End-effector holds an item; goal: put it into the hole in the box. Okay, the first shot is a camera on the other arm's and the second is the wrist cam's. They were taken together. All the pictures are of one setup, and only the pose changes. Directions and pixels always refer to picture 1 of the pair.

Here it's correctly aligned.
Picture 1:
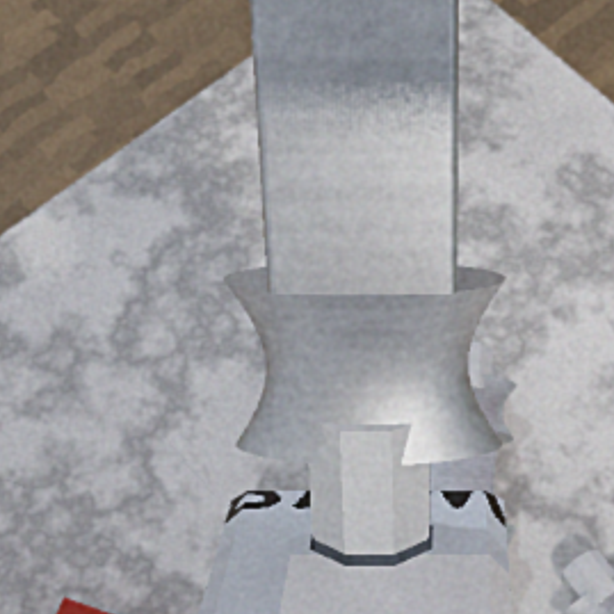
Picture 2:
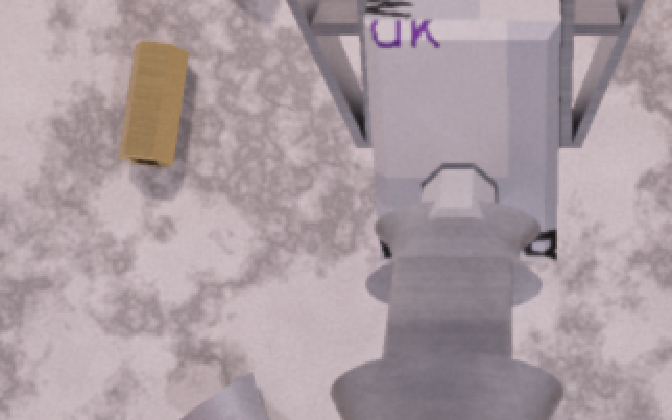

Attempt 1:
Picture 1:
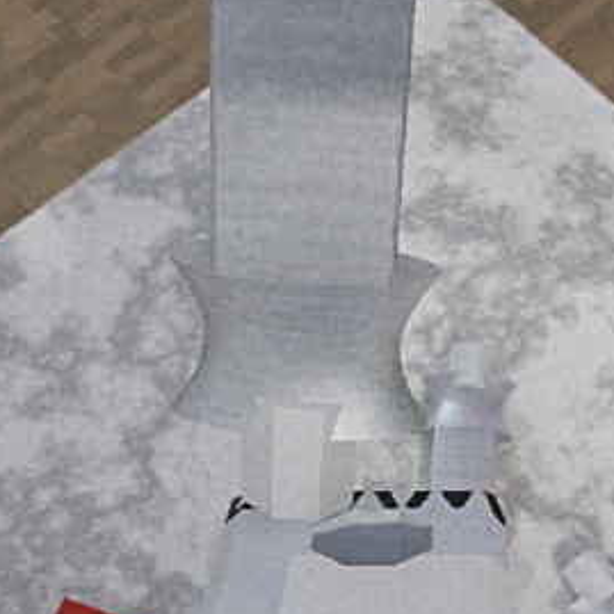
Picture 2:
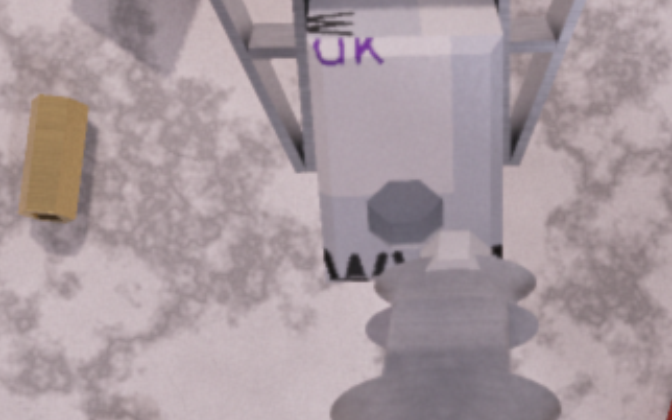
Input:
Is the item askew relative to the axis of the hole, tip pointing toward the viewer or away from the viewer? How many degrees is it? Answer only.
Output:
7° away

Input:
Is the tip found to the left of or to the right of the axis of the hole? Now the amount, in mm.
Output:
6.0 mm left
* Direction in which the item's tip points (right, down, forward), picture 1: [-0.09, 0.79, 0.61]

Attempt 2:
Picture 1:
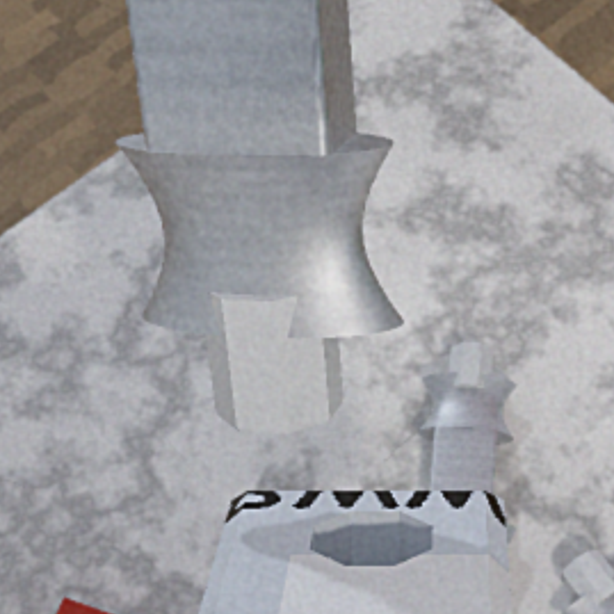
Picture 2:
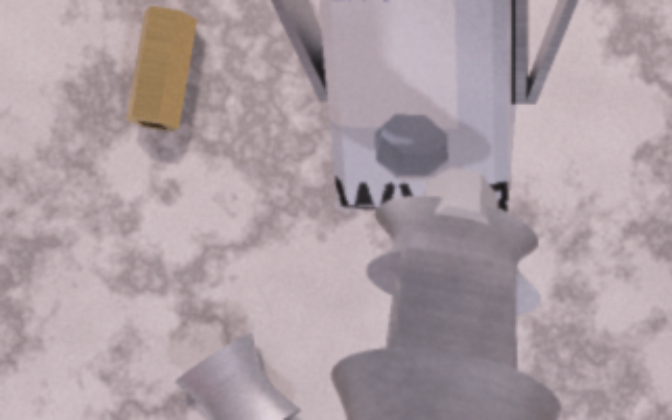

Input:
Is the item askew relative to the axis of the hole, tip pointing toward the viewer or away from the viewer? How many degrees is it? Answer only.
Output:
0°

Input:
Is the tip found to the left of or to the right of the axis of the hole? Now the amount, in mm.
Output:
6.9 mm left
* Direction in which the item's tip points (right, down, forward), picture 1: [0.04, 0.85, 0.52]

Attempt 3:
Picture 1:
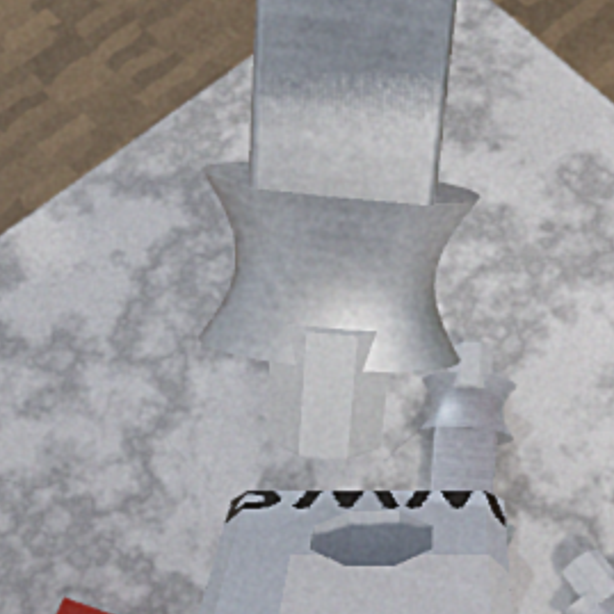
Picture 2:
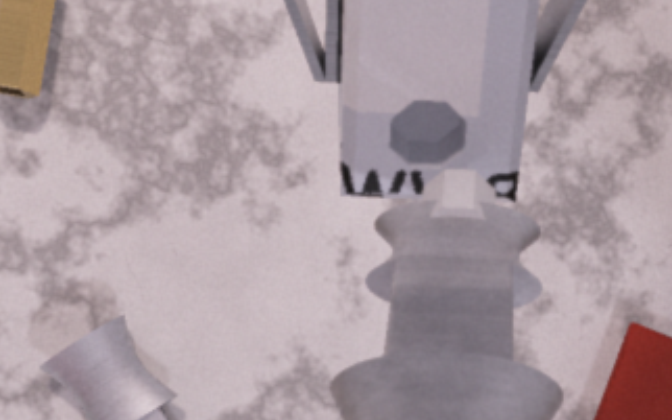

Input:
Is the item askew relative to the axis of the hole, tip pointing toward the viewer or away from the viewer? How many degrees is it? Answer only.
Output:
2° away

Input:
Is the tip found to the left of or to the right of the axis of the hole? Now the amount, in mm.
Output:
3.6 mm left
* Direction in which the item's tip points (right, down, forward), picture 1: [-0.11, 0.84, 0.53]

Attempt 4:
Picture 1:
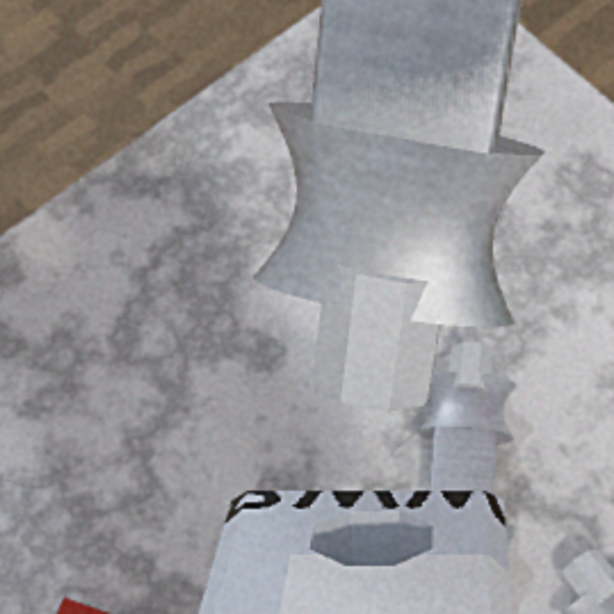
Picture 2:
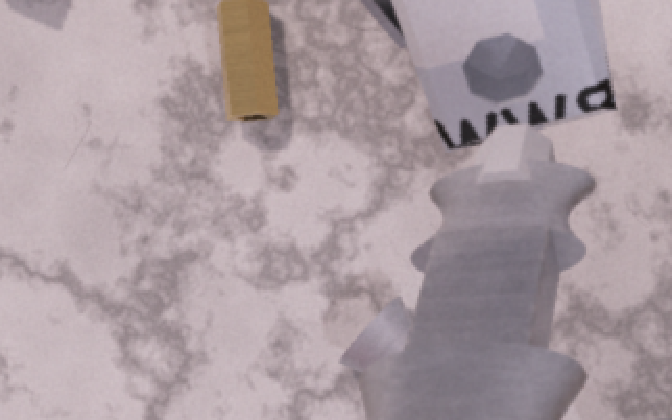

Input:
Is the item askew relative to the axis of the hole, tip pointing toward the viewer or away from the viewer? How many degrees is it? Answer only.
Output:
0°

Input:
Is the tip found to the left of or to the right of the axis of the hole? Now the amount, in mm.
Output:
0.3 mm right
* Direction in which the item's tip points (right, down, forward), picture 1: [-0.15, 0.85, 0.50]

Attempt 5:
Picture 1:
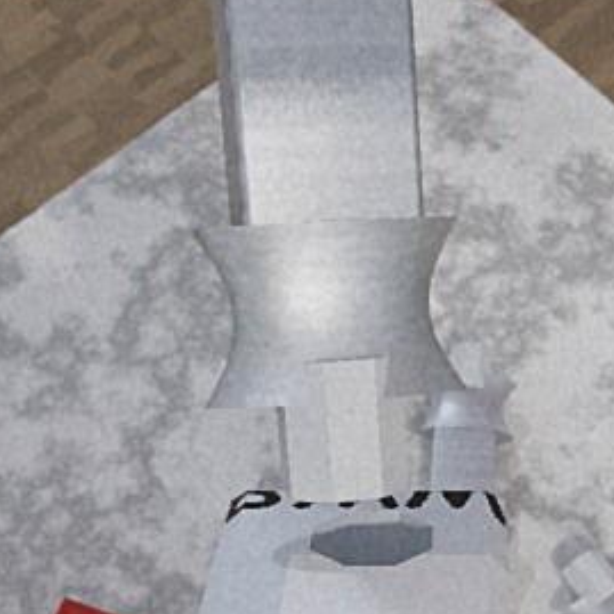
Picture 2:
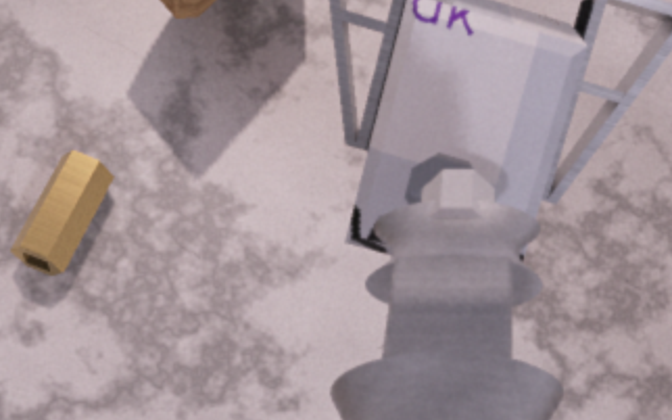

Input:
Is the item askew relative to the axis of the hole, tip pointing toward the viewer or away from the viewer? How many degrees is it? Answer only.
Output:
17° toward

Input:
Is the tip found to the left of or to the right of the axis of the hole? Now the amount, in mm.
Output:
2.0 mm left
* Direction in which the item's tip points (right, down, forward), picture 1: [0.05, 0.97, 0.25]
